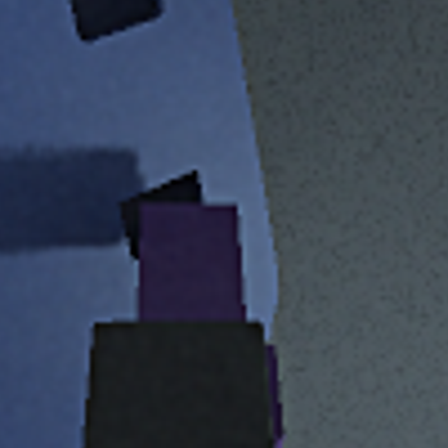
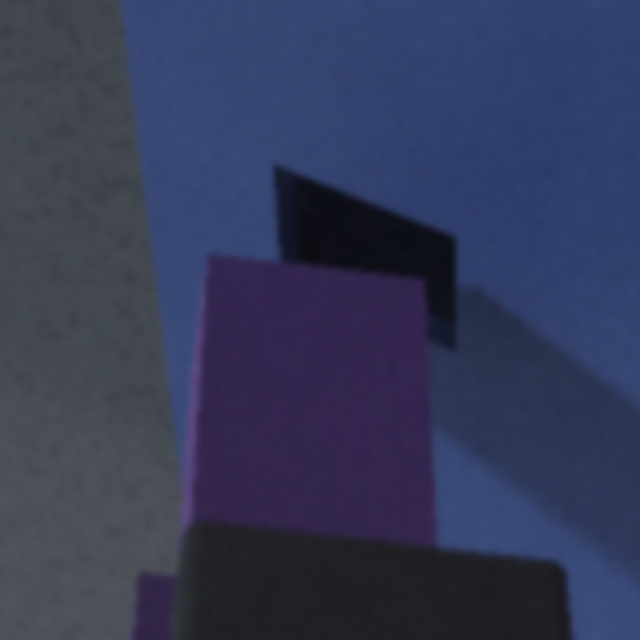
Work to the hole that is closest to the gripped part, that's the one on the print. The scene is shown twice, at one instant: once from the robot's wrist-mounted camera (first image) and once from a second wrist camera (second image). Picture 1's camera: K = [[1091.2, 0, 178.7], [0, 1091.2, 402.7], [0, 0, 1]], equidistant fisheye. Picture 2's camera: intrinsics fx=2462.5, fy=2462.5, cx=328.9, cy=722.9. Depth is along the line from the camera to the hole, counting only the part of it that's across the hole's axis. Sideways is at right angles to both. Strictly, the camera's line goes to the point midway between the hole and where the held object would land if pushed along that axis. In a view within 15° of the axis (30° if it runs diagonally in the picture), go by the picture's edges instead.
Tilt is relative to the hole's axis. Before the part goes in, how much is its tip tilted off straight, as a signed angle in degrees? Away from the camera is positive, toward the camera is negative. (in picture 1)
+17°
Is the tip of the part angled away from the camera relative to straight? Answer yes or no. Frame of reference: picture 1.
yes
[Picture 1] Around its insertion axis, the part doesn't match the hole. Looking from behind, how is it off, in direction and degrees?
Clockwise by 8°
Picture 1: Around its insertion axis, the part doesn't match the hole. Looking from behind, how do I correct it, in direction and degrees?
Counter-clockwise by 8°
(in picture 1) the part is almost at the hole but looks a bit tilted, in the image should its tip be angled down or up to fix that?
its tip should be angled down.
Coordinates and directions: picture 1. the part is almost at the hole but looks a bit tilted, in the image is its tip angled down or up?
its tip is angled up.
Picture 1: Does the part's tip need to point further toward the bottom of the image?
Yes
